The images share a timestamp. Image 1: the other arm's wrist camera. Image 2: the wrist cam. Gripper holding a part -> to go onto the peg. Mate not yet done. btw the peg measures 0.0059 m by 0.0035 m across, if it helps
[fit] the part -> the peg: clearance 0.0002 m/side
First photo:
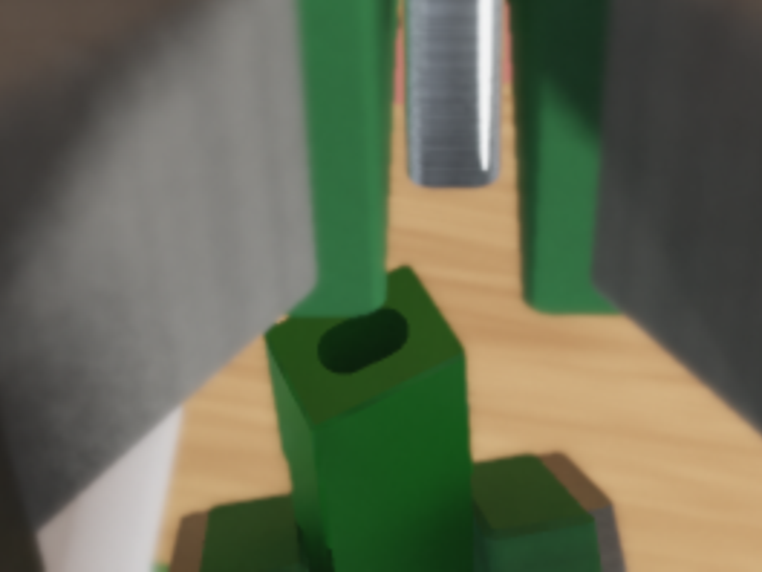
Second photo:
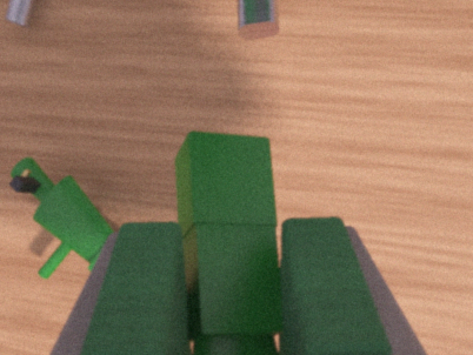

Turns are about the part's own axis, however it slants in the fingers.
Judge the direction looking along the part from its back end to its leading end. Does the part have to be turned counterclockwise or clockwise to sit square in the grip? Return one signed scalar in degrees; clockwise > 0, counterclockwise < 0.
-18
